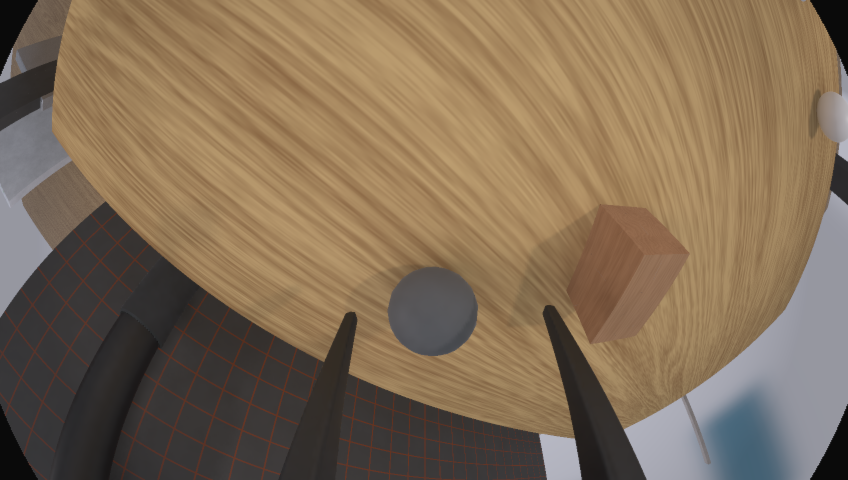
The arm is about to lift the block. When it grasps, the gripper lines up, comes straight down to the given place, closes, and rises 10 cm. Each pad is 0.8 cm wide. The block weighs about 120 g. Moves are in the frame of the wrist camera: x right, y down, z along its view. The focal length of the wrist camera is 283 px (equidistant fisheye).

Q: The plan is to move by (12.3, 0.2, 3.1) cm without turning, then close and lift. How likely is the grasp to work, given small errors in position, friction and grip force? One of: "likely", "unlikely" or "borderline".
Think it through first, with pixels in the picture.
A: Open fingertips: (564, 301) and (662, 288)
Their height above the table: 3.5 cm
Way in: clear.
The fingers overlap it by 1.9 cm from their tips.
Width at the pads: 4.4 cm
Once gripped, the pads press on it head-on.
Weight: about 120 g
Center of mass: (622, 275), 1.1 cm horizontally from the middle of where it's gripped
The pads can hold that.
Answer: likely
